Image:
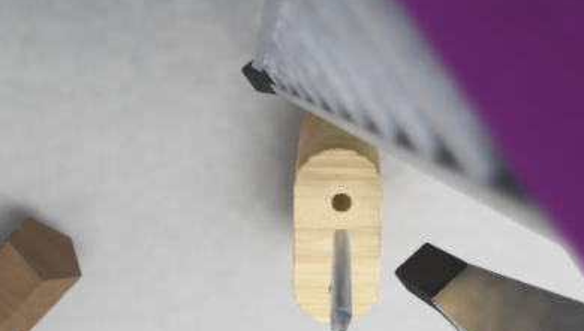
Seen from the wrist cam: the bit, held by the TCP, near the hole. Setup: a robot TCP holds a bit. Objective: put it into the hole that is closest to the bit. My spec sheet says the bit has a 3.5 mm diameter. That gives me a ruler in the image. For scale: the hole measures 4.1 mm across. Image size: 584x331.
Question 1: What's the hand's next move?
It's lined up and straight, so guide it straight in.

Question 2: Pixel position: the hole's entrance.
(341, 203)

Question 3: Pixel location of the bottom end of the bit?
(341, 236)

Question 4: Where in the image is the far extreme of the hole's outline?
(341, 212)

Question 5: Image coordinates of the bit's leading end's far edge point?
(341, 244)

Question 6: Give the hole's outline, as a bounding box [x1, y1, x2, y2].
[331, 194, 351, 212]

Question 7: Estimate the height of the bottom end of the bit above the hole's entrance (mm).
13.7

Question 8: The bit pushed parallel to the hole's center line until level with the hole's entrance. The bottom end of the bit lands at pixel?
(341, 203)
